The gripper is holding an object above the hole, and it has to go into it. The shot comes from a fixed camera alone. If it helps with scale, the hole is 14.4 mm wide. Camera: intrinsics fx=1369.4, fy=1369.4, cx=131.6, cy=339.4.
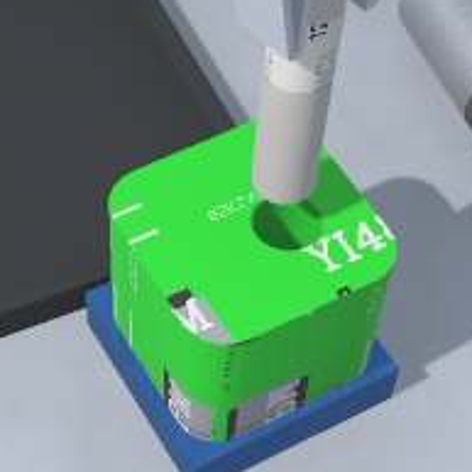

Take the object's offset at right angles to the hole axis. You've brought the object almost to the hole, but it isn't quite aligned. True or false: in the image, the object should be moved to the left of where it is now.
False
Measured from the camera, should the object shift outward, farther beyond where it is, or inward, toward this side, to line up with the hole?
Inward
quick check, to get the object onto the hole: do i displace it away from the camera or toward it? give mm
toward the camera, 1.5 mm
